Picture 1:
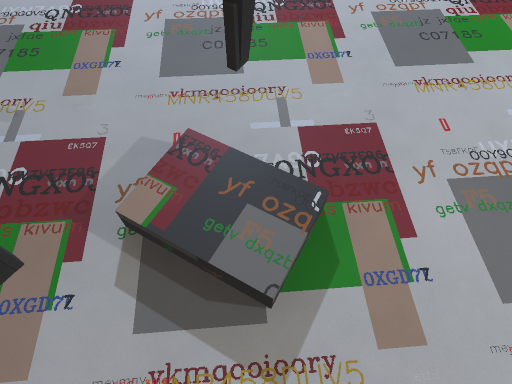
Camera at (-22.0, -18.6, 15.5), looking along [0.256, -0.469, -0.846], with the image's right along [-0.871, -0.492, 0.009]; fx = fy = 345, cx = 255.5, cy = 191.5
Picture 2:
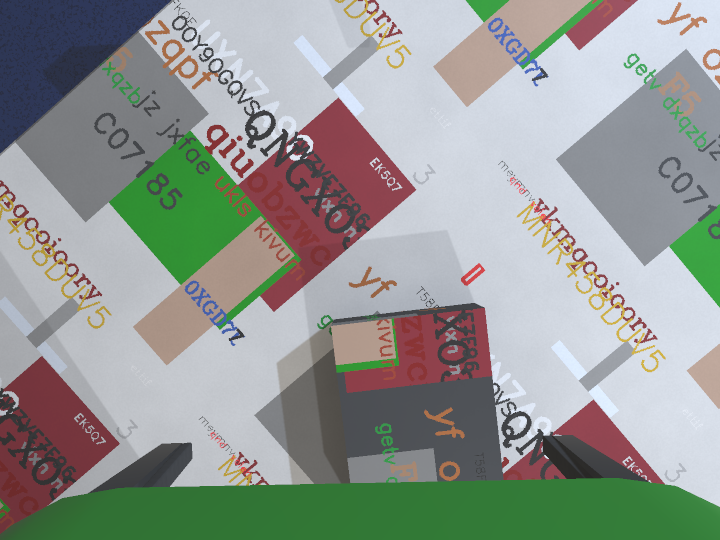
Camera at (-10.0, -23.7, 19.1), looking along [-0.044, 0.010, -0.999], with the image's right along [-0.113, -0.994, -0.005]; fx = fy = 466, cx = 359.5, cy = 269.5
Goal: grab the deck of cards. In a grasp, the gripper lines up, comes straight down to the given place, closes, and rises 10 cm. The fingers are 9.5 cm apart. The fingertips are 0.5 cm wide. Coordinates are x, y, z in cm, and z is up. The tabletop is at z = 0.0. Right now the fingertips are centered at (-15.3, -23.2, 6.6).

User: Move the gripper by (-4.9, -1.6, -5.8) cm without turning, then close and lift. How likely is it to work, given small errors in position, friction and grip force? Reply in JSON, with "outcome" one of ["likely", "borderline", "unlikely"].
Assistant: {"outcome": "likely"}
